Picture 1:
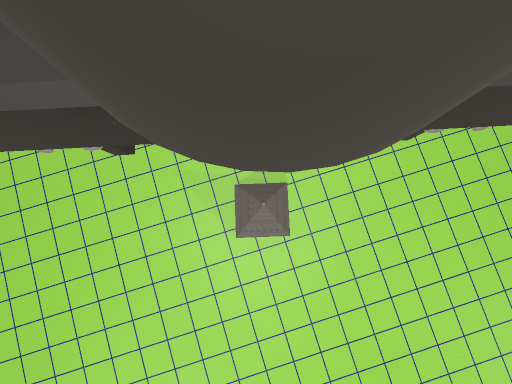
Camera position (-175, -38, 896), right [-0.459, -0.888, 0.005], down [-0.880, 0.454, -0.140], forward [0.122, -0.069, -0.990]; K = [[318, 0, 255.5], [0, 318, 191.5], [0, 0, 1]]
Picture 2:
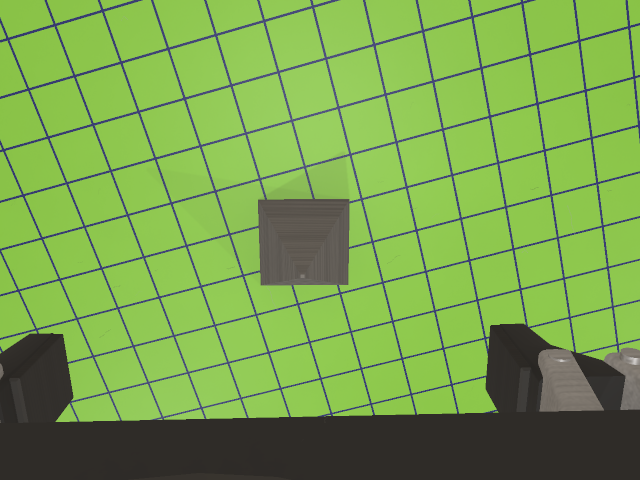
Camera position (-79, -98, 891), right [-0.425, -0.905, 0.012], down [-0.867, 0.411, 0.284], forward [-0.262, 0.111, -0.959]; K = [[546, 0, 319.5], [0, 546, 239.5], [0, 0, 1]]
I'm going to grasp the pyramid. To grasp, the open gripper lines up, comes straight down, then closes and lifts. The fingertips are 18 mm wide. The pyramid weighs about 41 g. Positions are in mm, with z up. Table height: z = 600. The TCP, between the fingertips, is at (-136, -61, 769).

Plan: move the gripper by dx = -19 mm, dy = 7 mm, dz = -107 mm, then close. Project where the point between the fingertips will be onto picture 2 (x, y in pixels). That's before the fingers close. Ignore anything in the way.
(298, 283)

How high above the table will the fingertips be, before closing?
62 mm

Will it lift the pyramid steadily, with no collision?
No
